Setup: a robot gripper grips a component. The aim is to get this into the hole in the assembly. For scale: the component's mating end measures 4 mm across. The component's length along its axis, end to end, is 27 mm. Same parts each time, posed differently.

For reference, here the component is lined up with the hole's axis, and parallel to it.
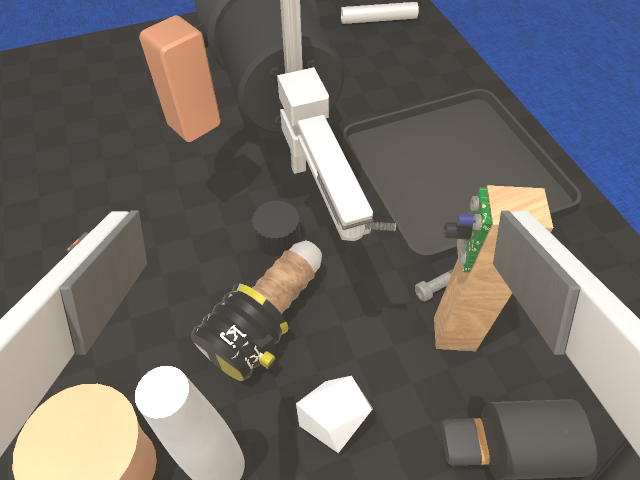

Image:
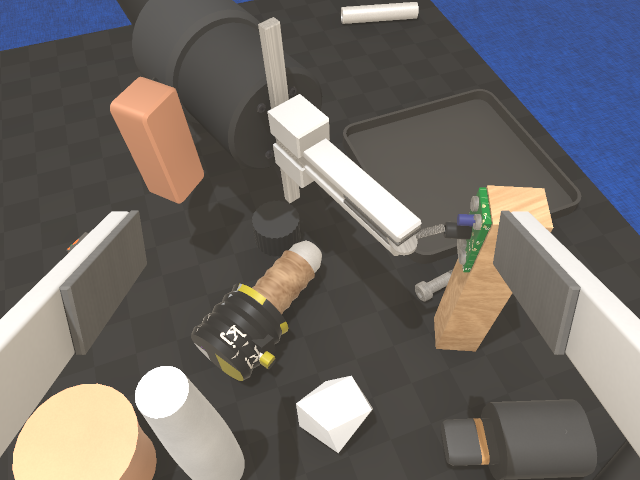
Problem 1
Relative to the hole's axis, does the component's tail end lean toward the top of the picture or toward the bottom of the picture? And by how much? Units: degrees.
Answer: 17° down
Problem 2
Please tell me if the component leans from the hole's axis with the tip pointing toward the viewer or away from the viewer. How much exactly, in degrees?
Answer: 10° away
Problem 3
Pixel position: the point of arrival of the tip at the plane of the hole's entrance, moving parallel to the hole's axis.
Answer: (444, 228)

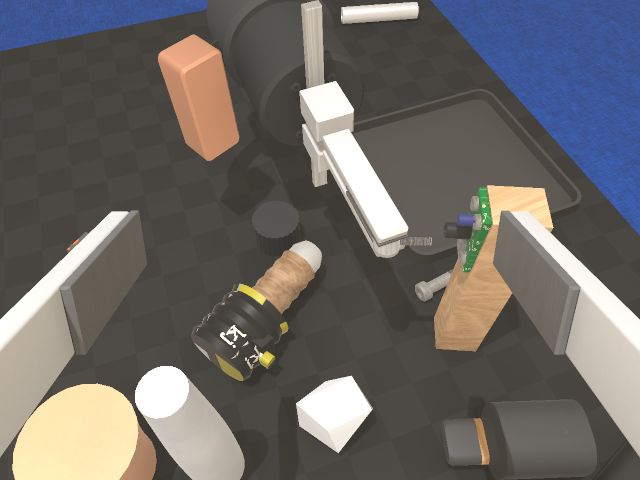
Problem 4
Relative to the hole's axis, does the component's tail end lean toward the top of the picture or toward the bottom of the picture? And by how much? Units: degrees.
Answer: 3° down
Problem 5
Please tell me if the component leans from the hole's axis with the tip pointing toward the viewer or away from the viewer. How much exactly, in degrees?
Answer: 0°
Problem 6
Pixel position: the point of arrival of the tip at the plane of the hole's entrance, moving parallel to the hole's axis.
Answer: (446, 242)

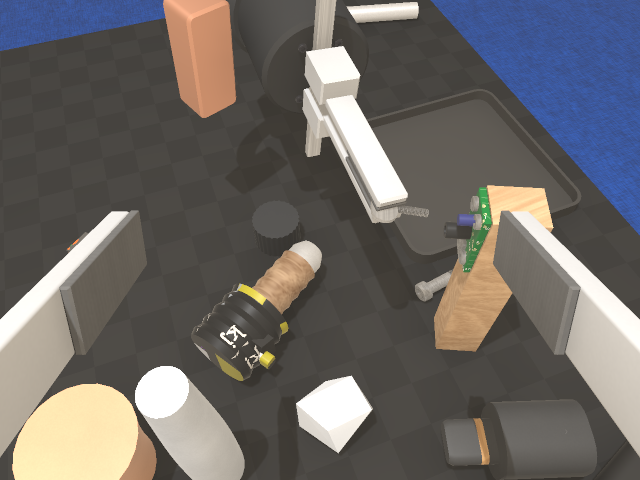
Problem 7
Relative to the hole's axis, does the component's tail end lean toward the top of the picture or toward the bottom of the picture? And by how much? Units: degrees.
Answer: 5° up
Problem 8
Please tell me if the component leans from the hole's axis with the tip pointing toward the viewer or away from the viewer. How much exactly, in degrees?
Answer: 7° away
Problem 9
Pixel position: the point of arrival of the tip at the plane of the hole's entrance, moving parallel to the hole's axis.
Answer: (446, 214)

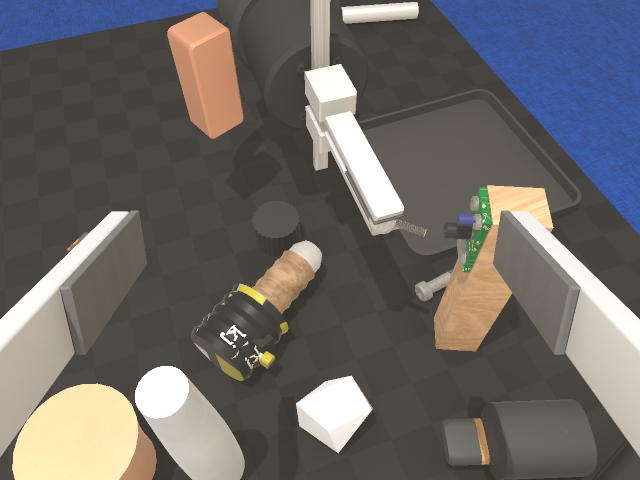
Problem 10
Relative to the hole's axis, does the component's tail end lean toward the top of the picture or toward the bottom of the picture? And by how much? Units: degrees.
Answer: 17° up
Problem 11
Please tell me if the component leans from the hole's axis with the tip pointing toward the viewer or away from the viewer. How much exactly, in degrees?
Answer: 13° toward
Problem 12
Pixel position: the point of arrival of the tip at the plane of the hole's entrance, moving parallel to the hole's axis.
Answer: (445, 234)
